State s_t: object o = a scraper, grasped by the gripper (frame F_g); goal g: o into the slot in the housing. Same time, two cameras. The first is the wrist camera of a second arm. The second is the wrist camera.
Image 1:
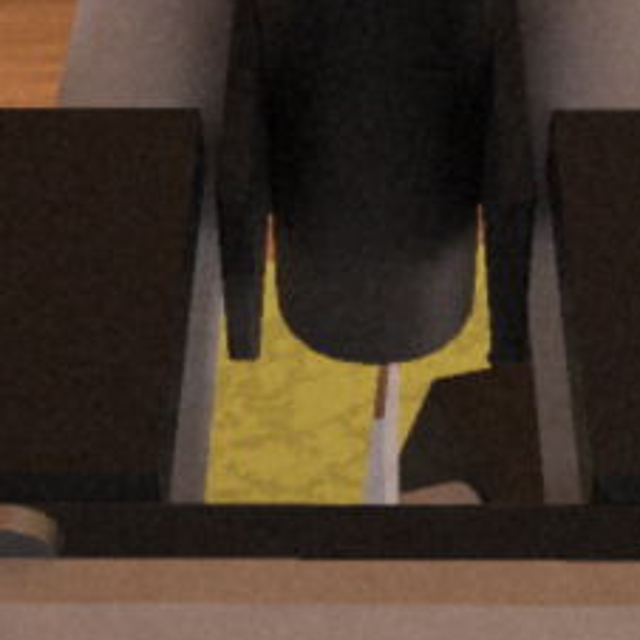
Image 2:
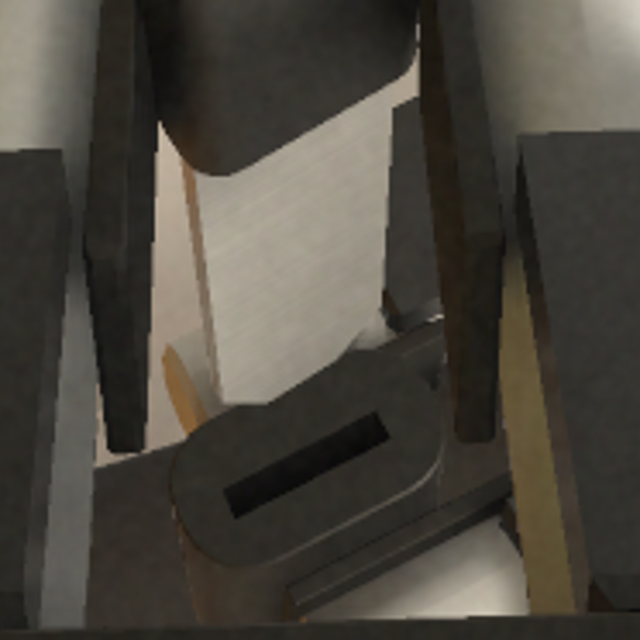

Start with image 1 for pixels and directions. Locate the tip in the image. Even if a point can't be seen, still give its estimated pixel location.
(382, 383)

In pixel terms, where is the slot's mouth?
(384, 211)

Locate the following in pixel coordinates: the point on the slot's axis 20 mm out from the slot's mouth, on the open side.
(383, 356)

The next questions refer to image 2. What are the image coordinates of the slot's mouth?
(306, 464)

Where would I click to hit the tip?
(298, 377)

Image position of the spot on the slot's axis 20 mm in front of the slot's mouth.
(304, 394)

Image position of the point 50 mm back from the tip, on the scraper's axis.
(289, 122)

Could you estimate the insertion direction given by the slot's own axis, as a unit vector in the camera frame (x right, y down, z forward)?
[0.03, 0.57, 0.82]

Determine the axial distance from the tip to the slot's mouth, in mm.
25 mm

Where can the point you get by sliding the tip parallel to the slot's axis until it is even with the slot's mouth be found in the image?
(301, 465)

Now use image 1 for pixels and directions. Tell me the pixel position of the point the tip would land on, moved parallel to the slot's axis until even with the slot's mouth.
(383, 206)

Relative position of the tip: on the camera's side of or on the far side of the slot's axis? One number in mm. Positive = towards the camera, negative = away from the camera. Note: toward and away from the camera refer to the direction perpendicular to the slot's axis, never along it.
-1

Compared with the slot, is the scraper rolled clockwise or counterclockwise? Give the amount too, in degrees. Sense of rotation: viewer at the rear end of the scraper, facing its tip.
counterclockwise, 5°
